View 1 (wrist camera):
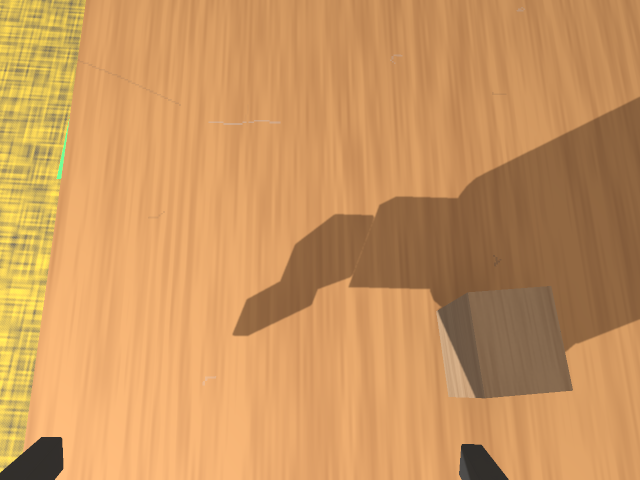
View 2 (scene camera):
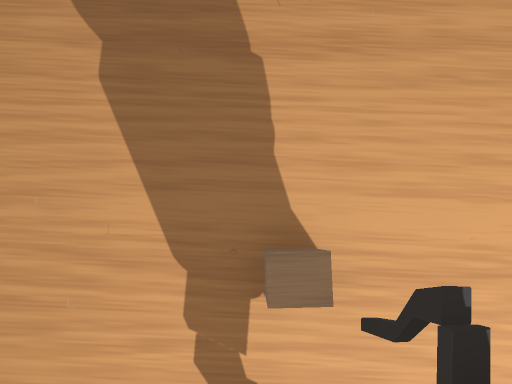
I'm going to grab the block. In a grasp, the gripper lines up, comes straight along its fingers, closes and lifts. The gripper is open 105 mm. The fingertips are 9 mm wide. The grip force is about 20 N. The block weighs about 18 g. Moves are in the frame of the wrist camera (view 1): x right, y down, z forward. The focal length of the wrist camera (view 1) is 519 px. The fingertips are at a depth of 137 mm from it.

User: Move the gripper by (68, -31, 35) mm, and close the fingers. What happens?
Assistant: It's held firmly, and lifts cleanly.

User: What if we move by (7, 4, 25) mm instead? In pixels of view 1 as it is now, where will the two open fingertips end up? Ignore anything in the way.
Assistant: (125, 434) and (460, 440)

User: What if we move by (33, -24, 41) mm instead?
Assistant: (219, 335) and (524, 341)
